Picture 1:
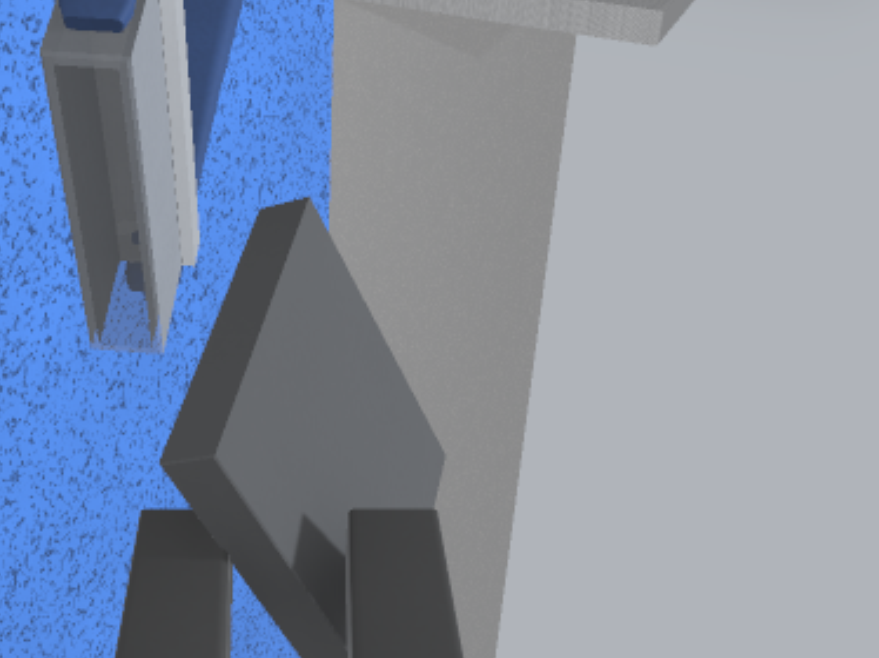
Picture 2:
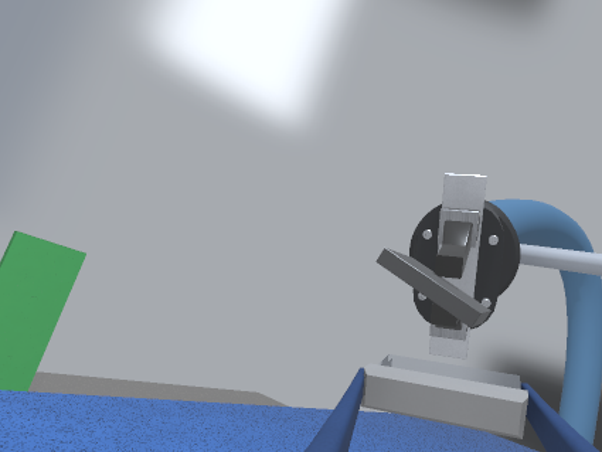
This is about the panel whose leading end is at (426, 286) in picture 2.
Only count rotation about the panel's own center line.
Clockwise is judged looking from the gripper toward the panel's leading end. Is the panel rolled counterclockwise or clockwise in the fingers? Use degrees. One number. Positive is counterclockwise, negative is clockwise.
26

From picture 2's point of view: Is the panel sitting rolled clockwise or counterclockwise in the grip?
Clockwise

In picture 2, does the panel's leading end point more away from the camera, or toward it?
Toward

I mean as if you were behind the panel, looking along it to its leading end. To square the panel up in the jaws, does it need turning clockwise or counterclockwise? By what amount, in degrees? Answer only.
Clockwise, 26°

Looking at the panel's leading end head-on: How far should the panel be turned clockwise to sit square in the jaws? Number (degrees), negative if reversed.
-26
